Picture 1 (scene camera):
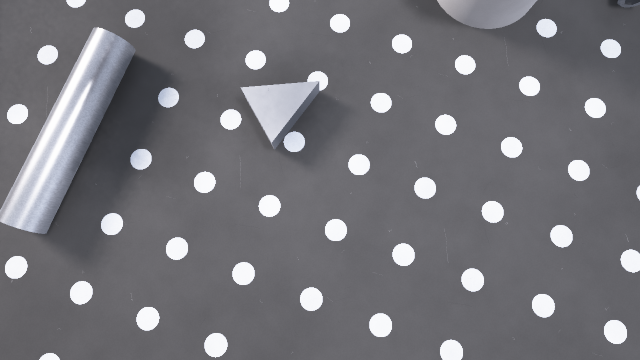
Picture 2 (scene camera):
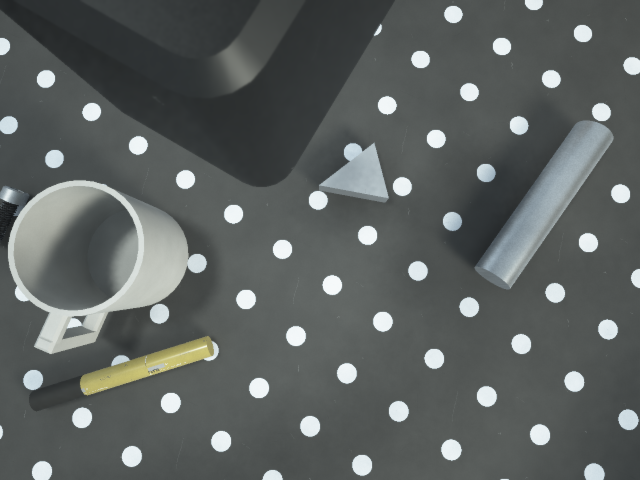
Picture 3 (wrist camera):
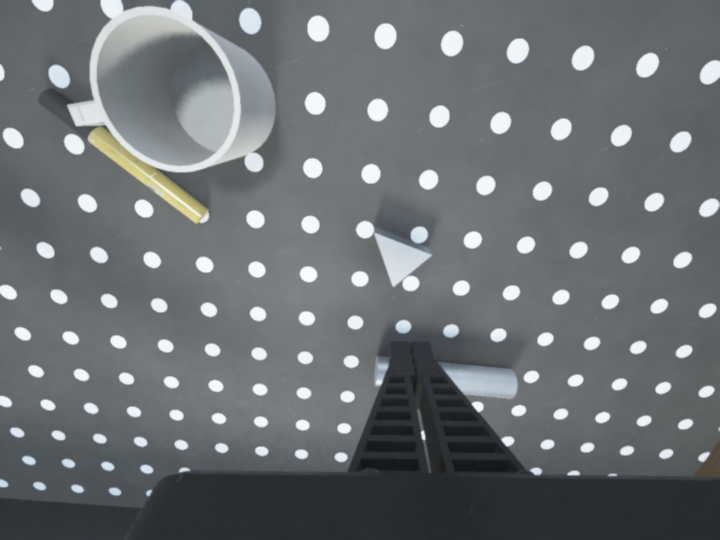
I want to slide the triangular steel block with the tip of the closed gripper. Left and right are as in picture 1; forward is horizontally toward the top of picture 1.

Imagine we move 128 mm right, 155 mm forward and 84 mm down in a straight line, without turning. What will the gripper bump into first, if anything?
Nothing
